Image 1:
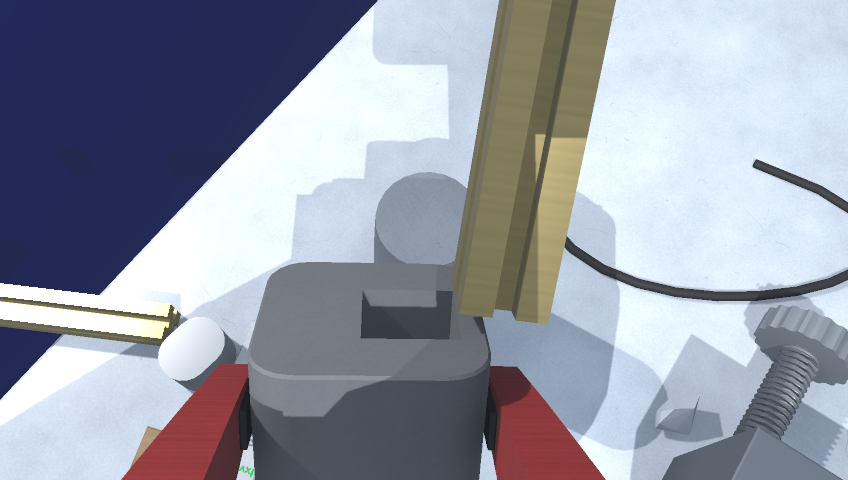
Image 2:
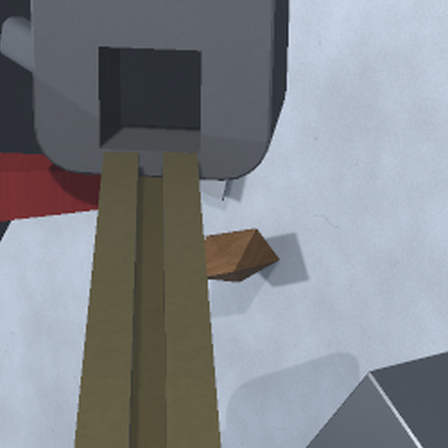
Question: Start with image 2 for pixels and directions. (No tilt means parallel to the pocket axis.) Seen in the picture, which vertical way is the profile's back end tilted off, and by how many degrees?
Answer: Down, 7°
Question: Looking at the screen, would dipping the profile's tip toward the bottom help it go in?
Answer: Yes
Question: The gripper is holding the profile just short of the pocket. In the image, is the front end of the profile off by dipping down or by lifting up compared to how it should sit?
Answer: up
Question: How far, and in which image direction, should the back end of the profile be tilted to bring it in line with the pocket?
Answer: 8° to the left
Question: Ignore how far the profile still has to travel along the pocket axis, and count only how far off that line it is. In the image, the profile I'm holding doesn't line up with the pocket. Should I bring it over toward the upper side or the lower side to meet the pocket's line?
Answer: upper
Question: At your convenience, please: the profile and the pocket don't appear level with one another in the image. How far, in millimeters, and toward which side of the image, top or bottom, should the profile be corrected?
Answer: Toward the top, 15.3 mm
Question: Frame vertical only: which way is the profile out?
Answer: Toward the bottom
